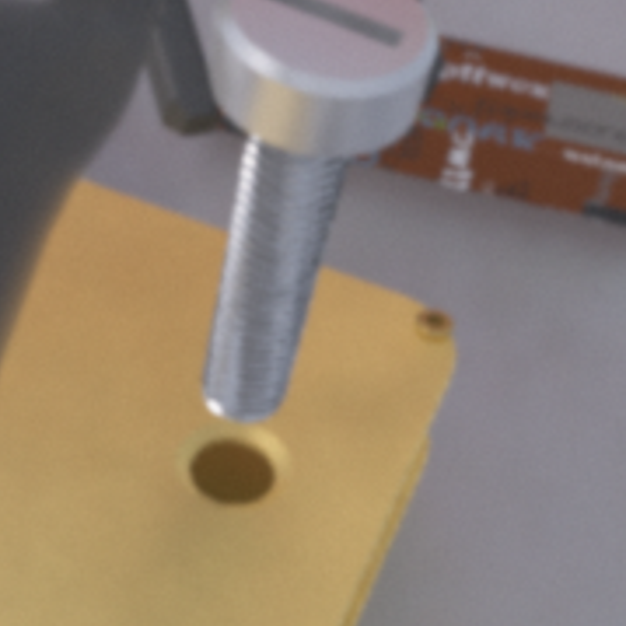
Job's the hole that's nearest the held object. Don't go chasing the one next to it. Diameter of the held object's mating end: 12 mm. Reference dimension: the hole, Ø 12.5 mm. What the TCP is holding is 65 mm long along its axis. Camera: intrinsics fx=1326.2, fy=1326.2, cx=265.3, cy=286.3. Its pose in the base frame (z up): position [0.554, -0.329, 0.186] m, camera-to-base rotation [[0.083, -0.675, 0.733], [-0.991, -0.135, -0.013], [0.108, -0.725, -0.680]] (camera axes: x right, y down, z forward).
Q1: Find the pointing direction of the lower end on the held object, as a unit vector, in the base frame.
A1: [0.11, 0.05, -0.99]
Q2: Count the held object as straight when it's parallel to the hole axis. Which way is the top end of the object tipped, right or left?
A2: It's tipped right.
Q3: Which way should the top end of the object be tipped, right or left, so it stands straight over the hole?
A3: It should be tipped left.
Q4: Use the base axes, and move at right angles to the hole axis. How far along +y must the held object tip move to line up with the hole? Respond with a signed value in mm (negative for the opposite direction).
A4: -0.2
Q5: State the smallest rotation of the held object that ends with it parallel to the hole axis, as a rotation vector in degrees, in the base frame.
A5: [-3, 6, 0]
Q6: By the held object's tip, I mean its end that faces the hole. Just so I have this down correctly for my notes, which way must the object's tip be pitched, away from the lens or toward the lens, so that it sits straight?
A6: Toward
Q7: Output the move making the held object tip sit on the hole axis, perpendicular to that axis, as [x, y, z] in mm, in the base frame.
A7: [-4.0, -0.2, 0.0]
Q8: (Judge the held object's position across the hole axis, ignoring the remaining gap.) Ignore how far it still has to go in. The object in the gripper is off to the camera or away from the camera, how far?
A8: Away from the camera, 4.0 mm.
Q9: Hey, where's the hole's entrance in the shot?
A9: [233, 465]
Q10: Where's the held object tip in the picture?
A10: [243, 389]
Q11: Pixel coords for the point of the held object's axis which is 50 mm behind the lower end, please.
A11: [304, 123]
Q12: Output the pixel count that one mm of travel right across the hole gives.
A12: 7.1
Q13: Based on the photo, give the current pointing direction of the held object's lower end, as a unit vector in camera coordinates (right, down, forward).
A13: [-0.15, 0.64, 0.75]
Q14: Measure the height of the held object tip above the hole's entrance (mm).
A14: 11.5 mm
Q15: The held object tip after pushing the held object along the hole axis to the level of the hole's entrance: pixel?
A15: [235, 443]
